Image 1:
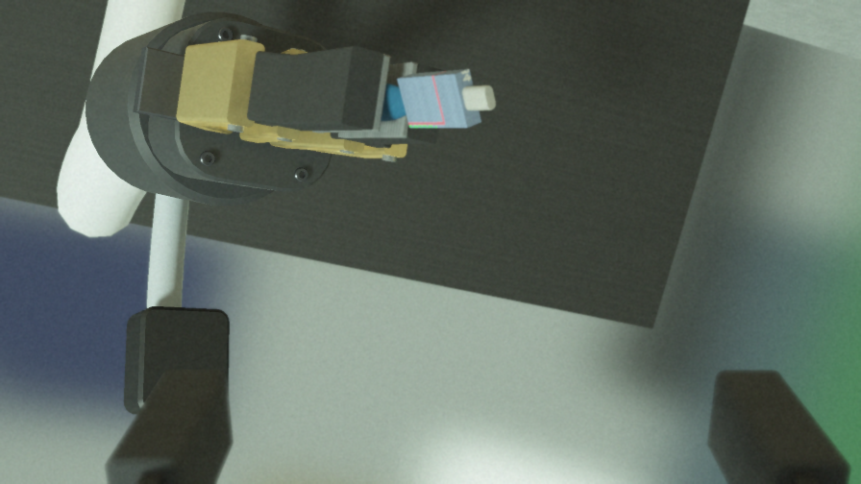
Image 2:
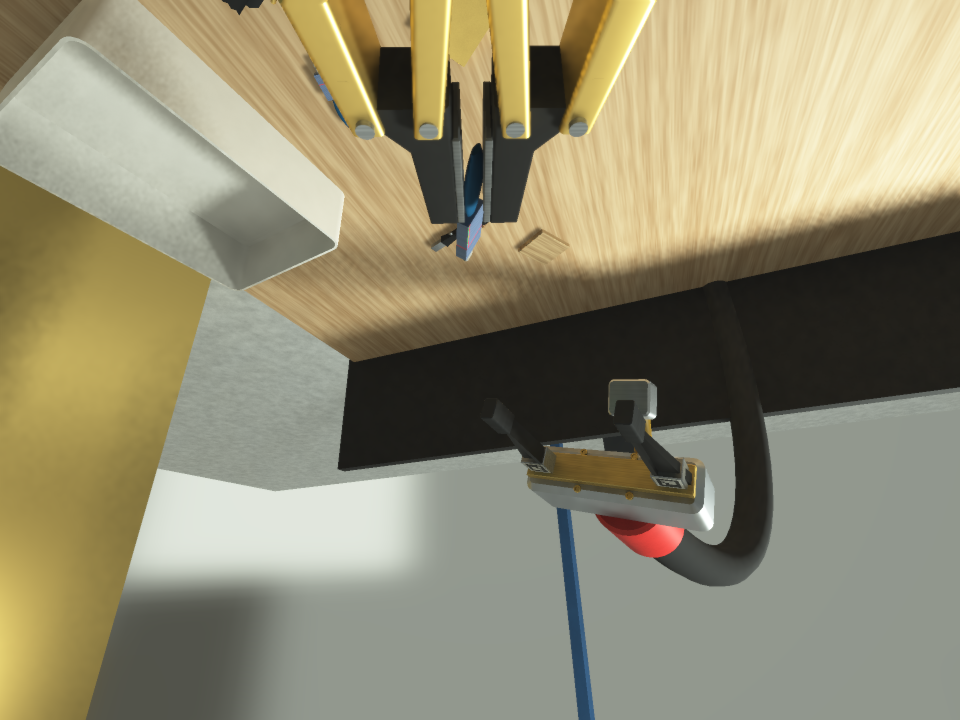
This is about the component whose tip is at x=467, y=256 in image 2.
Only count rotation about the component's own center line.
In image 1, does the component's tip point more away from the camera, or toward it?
Toward
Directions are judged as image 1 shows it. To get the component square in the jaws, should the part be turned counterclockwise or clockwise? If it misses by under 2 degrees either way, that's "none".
Clockwise
